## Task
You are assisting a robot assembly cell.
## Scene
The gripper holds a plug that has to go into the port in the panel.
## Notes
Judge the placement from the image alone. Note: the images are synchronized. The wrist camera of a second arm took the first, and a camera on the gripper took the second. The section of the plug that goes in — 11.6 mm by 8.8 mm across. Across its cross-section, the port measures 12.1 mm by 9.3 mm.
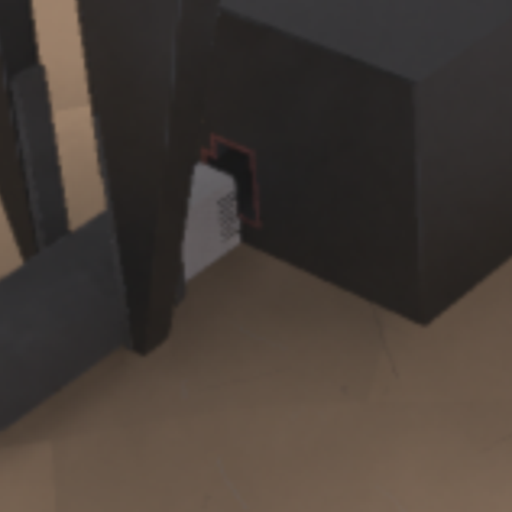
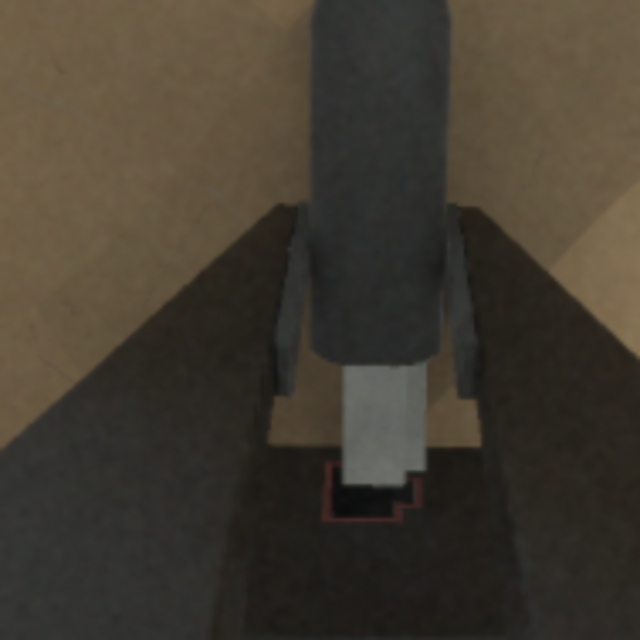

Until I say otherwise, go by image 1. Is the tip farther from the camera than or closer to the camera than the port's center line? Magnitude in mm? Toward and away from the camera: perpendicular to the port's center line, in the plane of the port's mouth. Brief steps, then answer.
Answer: Image 1: tip at (221, 202), port at (235, 180)
Image 2: tip at (374, 461), port at (362, 491)
Let g be the gap along the axis, d the offset away from image 1's camera, and s the offset downward in image 1
s ≈ 1.4 mm
In image 1 it looks 3.6 mm out along the axis: 0.81 g + 0.59 d = 3.6
In image 2 it looks 1.3 mm across the axis (right is positive): 0.73 d - 0.69 s = 1.3
Solving: g = 2.2 mm, d = 3.1 mm
So: 3.1 mm farther
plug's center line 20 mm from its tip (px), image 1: (127, 267)
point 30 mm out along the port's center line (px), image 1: (92, 280)
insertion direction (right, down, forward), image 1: [0.66, -0.50, 0.56]
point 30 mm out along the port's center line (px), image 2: (364, 235)
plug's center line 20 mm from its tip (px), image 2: (376, 295)
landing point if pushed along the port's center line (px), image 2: (374, 478)
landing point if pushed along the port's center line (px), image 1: (230, 195)
